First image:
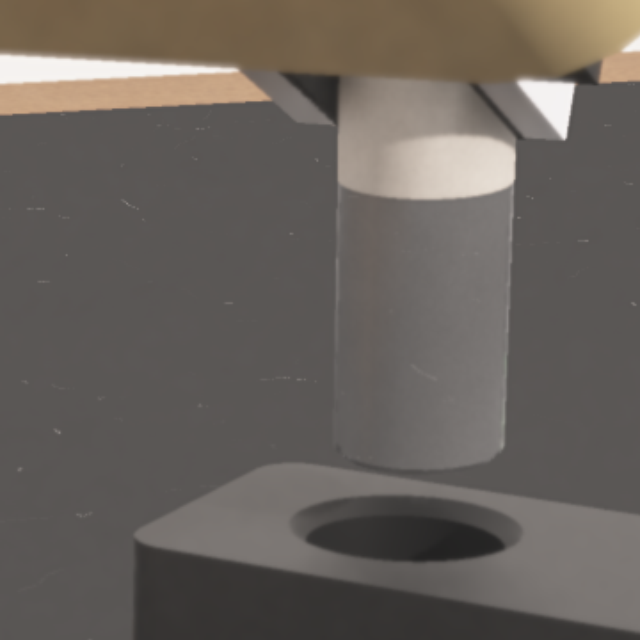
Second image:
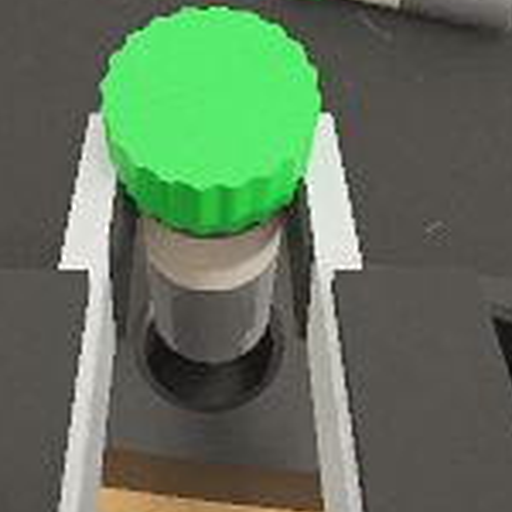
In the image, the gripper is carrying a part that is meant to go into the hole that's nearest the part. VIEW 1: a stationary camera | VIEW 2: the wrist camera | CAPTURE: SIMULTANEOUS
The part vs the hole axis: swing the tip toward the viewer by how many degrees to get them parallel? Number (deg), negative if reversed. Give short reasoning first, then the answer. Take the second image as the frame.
If it were straight, the part would be seen about 25° from end-on
It's seen about 21° from end-on
Its upper end leans 25 - 21 = 4° toward the viewer, so its tip points away from the viewer
So: +4

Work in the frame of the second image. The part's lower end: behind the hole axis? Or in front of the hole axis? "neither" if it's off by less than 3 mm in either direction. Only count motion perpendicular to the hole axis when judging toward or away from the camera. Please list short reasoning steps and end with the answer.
The second image: tip at [211, 310], hole at [208, 340]
The first image: tip at [417, 450], hole at [405, 527]
Let g be the gap along the axis, d the offset away from the second image's camera, and s the offset to the right in the second image
s ≈ 0.5 mm
In the second image it looks 5.3 mm out along the axis: 0.39 g + 0.92 d = 5.3
In the first image it looks 9.1 mm out along the axis: 0.96 g + 0.28 d - 0.08 s = 9.1
Solving: g = 8.9 mm, d = 2.0 mm
So: neither

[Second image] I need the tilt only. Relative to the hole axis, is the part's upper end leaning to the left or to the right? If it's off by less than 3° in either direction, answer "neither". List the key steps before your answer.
Tip at [211, 310]
50 mm back along its center line: [210, 166]
If it were straight, that would be at [211, 147]
The difference has a component of 1.0 px to the left
At about 7.85 px/mm, that's 1.0 / 7.85 = 0.1 mm
Its upper end leans asin(0.1 / 50) = 0° that way
So: neither

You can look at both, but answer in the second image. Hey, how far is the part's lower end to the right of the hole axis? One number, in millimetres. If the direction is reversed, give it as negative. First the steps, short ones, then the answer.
Tip at [211, 310], hole at [208, 340]
Gap along the axis ≈ 9.0 mm
Pushed straight in, it lands at [211, 330]
Its miss has a component of 2.8 px to the right
Scale that way ≈ 5.54 px/mm
Offset = 2.8 / 5.54 = 0.5 mm
So: +0.5
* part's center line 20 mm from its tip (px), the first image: [422, 286]
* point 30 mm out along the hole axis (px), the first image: [416, 278]
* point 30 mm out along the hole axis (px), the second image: [208, 264]
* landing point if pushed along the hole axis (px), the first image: [414, 523]

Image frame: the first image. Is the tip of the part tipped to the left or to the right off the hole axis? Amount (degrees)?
1° right

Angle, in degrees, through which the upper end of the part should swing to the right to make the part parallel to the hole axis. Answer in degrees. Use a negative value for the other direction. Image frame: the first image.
+1
